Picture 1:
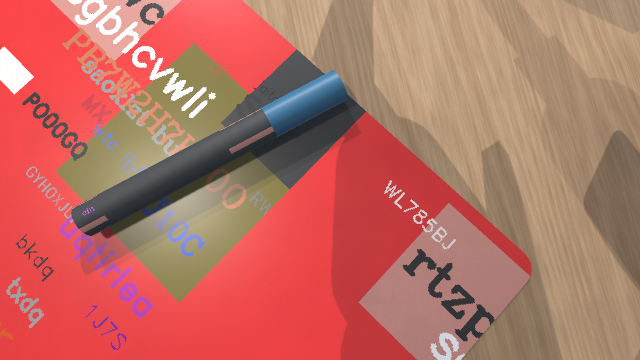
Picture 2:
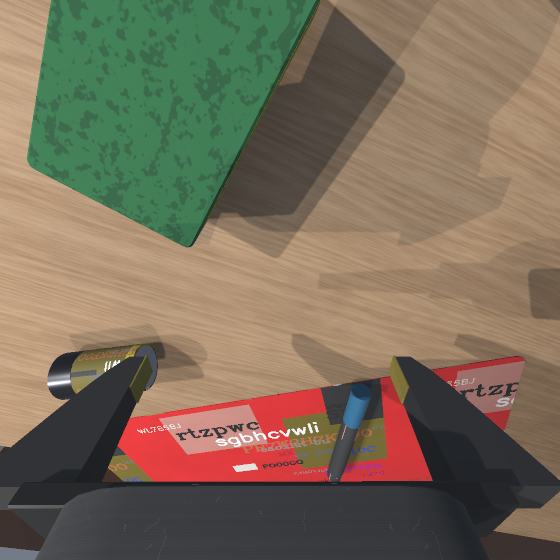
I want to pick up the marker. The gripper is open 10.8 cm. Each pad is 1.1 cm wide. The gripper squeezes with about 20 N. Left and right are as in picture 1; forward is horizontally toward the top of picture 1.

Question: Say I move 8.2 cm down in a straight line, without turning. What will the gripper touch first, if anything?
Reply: The table
